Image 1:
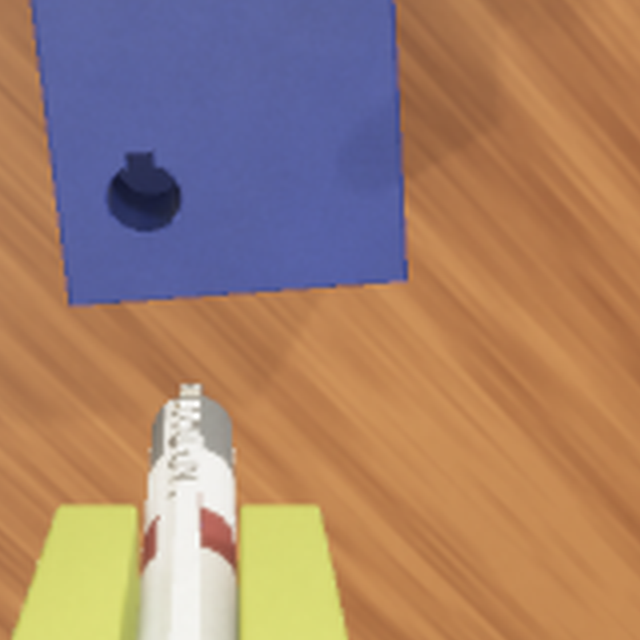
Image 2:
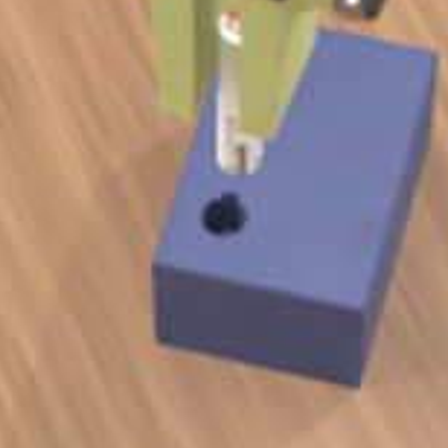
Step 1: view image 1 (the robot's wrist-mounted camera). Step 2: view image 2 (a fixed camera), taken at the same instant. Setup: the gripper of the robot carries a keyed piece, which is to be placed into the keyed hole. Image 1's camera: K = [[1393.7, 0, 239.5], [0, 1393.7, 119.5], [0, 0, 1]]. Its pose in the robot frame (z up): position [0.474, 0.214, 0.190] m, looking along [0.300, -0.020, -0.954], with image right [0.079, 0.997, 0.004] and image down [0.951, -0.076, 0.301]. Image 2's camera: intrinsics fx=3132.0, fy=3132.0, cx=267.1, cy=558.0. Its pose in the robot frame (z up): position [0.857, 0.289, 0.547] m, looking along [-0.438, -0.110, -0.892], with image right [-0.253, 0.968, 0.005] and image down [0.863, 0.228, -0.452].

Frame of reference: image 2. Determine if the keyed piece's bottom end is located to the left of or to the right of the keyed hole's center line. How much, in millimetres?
Right, 3.1 mm

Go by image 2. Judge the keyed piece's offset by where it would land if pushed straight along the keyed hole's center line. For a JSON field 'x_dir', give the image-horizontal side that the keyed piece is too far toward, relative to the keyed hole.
right

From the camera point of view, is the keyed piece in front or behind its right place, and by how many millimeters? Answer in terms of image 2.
In front, 11.8 mm

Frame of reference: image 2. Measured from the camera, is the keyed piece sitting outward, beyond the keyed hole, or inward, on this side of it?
Inward

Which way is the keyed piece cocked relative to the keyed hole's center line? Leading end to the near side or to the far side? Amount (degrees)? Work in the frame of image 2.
Far side, 0.3°
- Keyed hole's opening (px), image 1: (144, 198)
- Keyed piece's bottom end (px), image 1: (192, 430)
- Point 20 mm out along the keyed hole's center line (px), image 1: (132, 264)
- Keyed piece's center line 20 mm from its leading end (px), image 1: (189, 551)
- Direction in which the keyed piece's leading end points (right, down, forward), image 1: [-0.02, -0.30, 0.95]
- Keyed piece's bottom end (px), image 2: (239, 157)
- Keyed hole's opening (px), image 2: (223, 216)
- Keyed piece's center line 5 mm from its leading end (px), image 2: (239, 141)
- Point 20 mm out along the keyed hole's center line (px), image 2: (223, 158)
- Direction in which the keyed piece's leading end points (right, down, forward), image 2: [-0.02, 0.45, 0.89]
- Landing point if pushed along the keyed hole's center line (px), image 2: (240, 267)
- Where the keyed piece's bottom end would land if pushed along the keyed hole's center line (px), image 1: (201, 274)
